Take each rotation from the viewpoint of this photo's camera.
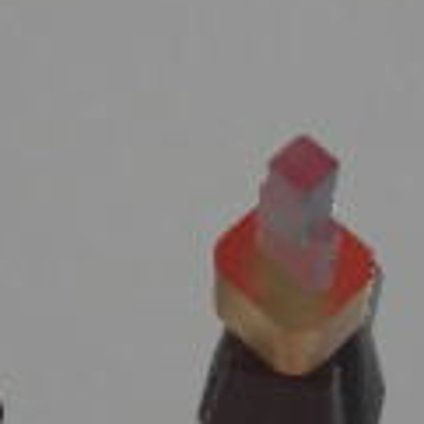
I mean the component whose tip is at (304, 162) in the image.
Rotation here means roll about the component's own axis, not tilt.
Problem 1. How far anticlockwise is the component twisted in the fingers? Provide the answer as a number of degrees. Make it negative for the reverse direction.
-32
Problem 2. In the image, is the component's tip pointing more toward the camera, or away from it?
Toward
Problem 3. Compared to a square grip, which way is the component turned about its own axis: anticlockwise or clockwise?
Clockwise
